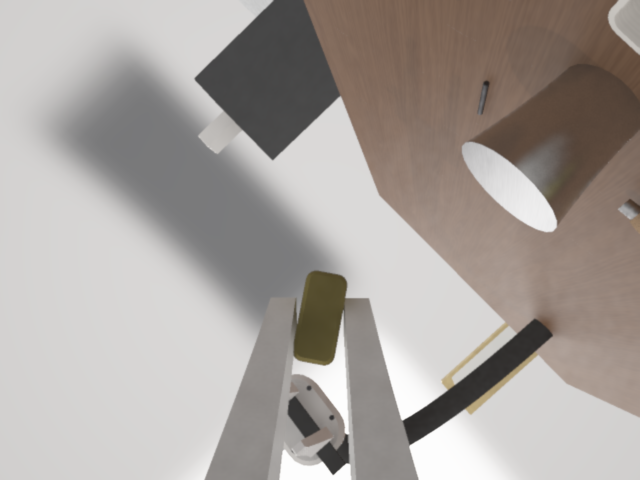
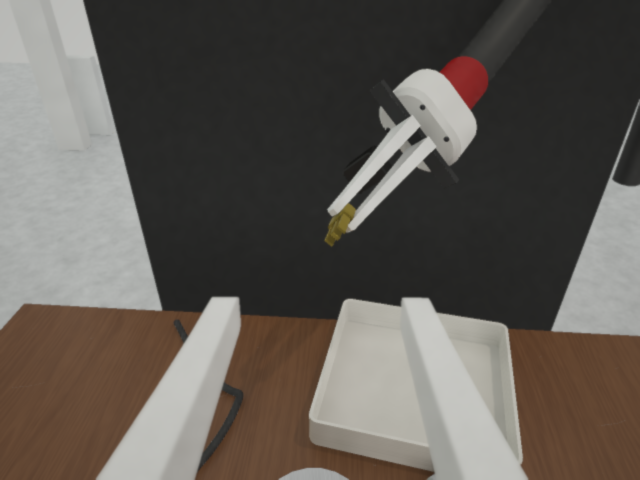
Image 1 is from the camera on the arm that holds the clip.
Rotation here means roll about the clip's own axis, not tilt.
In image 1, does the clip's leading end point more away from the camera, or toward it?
away
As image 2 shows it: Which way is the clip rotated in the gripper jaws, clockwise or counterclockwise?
counterclockwise
